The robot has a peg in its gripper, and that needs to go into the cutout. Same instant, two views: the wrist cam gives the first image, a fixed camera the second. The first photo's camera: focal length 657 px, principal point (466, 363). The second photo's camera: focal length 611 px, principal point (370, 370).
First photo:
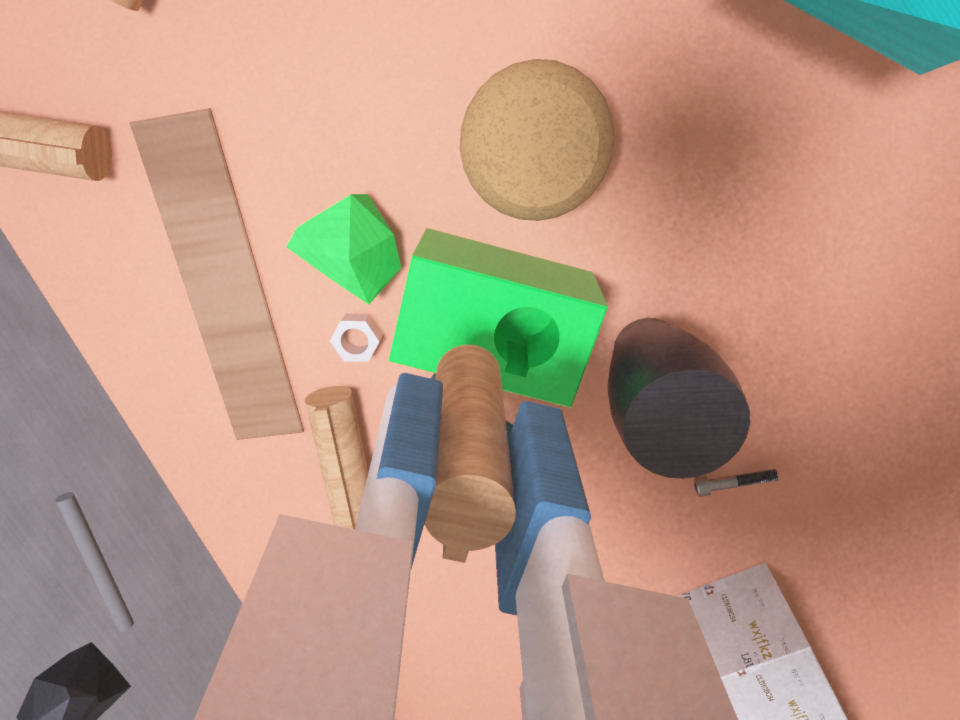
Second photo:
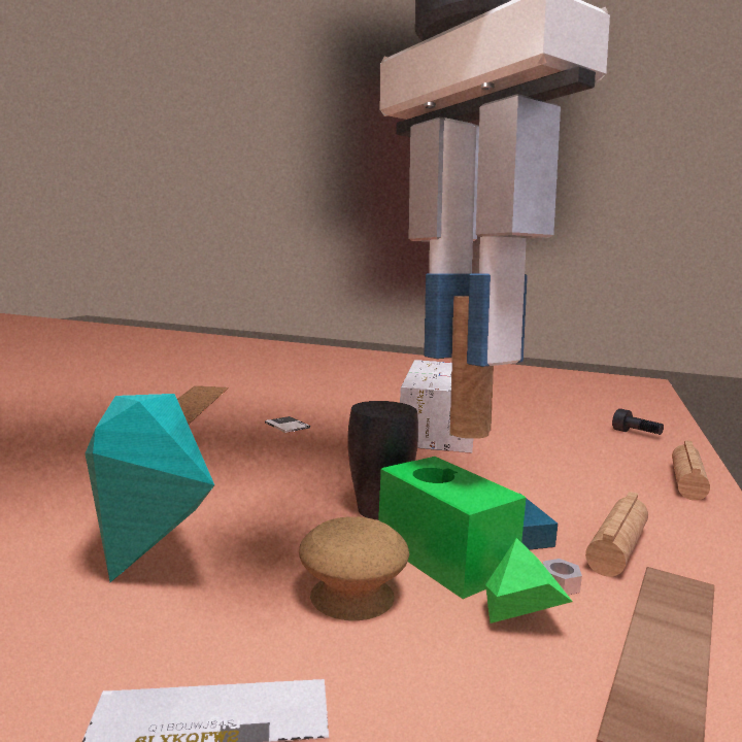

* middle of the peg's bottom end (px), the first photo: (468, 374)
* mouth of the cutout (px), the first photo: (526, 337)
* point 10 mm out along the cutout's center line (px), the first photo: (527, 350)
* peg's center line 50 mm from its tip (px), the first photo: (468, 475)
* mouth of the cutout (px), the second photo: (433, 475)
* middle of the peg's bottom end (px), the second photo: (469, 433)
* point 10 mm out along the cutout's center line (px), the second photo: (434, 455)
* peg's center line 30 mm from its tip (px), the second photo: (471, 369)
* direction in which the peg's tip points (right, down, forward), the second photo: [-0.01, 0.99, 0.16]
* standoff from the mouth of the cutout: 25 mm
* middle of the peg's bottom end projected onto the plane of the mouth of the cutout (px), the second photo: (465, 483)
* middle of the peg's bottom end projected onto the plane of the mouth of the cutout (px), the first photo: (472, 341)

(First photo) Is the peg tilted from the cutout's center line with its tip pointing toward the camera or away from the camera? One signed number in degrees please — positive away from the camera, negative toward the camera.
-1

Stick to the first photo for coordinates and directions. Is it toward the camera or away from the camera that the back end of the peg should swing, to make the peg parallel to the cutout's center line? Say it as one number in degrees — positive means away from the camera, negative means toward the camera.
-1

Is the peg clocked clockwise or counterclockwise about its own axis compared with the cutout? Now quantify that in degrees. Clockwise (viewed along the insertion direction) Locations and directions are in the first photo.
0°

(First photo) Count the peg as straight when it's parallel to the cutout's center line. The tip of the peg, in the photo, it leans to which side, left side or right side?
left

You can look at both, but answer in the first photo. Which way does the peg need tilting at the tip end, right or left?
Right

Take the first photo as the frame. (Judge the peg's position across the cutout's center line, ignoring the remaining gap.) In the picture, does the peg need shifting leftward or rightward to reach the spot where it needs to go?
It needs shifting rightward.

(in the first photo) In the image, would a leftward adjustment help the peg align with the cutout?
No

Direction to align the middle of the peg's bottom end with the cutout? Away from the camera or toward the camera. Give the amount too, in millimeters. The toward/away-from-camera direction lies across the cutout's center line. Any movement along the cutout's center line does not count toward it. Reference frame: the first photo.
toward, 2 mm

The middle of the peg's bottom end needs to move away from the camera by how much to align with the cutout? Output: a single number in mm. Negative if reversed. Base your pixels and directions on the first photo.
-2

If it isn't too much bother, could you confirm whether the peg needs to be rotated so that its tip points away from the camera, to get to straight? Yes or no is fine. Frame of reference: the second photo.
Yes
